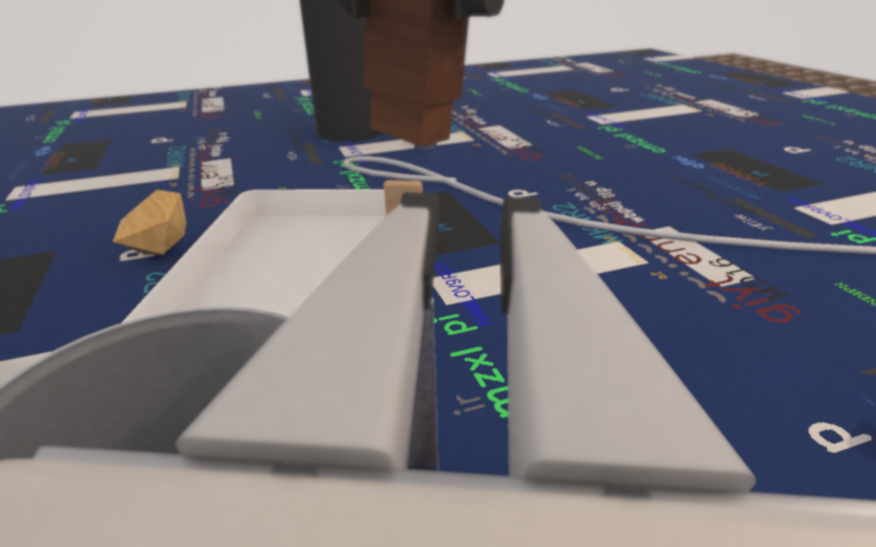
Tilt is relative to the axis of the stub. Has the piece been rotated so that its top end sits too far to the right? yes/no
yes
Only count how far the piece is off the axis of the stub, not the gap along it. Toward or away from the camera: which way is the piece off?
Away from the camera
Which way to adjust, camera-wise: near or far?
Near.
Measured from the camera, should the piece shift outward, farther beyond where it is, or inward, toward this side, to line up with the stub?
Inward
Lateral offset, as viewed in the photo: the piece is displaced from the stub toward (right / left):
Right
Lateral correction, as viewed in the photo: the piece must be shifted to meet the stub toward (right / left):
Left
